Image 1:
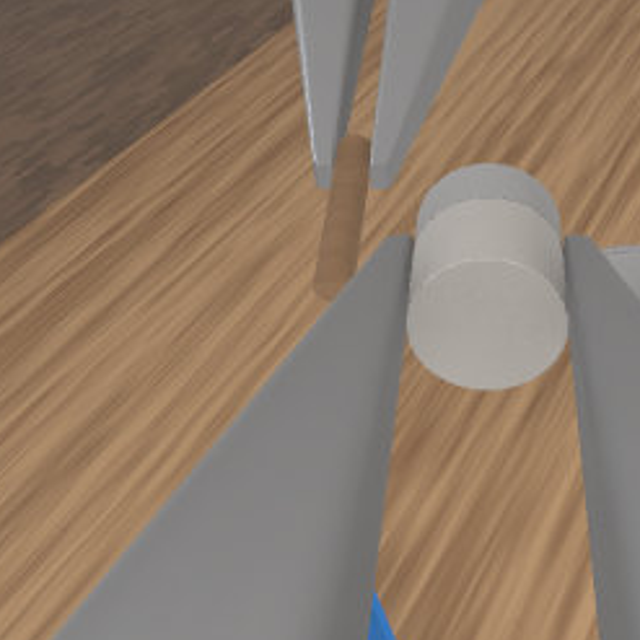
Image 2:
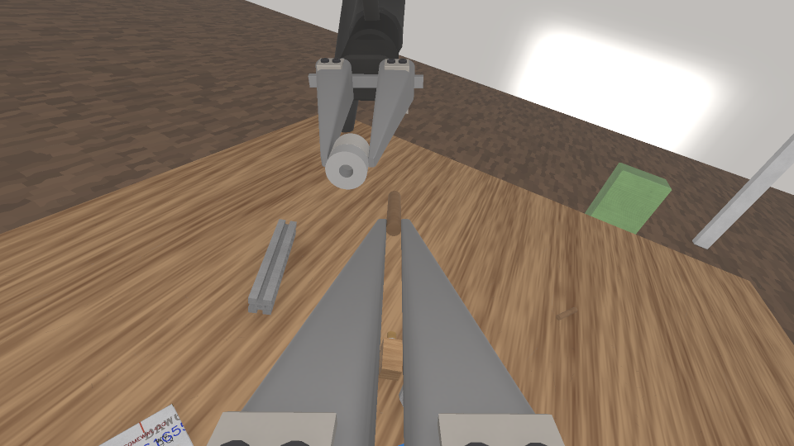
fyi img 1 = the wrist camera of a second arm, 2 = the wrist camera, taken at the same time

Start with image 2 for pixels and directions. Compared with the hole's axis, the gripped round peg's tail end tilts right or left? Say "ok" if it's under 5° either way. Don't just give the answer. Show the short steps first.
Tip at (394, 196)
30 mm back along its center line: (393, 223)
If it were straight, that would be at (393, 232)
The difference has a component of 1.3 px left
At about 2.36 px/mm, that's 1.3 / 2.36 = 0.6 mm
Its tail end leans asin(0.6 / 30) = 1° that way, so its tip points right
Answer: ok
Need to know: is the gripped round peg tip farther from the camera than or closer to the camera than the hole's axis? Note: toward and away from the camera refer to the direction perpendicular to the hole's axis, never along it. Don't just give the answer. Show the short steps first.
Image 2: tip at (394, 196), hole at (346, 171)
Image 1: tip at (333, 287), hole at (488, 226)
Let g be the gap along the axis, d the offset away from image 2's camera, and s the offset to the right in image 2
s ≈ 25.1 mm
In image 2 it looks 4.9 mm out along the axis: 0.46 g + 0.88 d - 0.14 s = 4.9
In image 1 it looks -9.5 mm out along the axis: 0.52 g - 0.84 d - 0.16 s = -9.5
Solving: g = 2.7 mm, d = 8.2 mm
Answer: farther
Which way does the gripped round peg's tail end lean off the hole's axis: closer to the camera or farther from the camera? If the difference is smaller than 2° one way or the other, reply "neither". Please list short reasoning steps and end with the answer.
Tip at (394, 196)
30 mm back along its center line: (393, 223)
If it were straight, that would be at (393, 232)
The difference has a component of 8.5 px closer to the camera
At about 1.94 px/mm, that's 8.5 / 1.94 = 4.4 mm
Its tail end leans asin(4.4 / 30) = 8° that way, so its tip points farther from the camera
Answer: closer
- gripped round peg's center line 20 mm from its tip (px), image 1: (346, 204)
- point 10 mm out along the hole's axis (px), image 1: (488, 191)
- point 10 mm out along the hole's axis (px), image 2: (343, 180)
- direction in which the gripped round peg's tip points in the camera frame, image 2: [0.00, -0.44, 0.90]
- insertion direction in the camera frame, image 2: [0.01, -0.57, 0.82]
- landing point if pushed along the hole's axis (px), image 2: (394, 194)
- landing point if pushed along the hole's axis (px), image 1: (330, 297)
